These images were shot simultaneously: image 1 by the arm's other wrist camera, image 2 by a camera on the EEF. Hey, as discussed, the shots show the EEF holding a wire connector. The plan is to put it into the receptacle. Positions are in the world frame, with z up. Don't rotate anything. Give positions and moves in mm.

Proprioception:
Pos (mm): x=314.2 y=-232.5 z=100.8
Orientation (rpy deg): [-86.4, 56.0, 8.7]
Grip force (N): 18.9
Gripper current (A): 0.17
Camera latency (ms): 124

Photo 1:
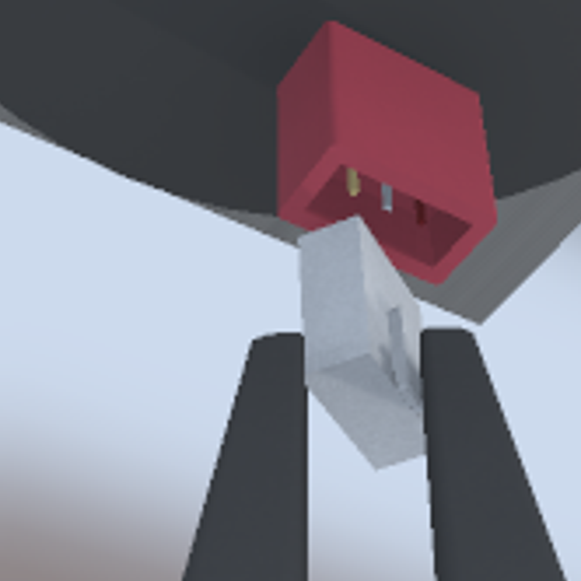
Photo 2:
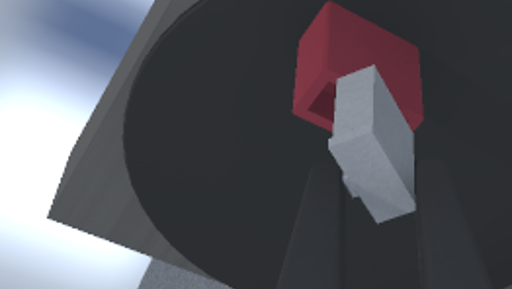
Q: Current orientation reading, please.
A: [-86.4, 56.0, 8.7]
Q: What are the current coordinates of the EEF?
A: x=314.2 y=-232.5 z=100.8
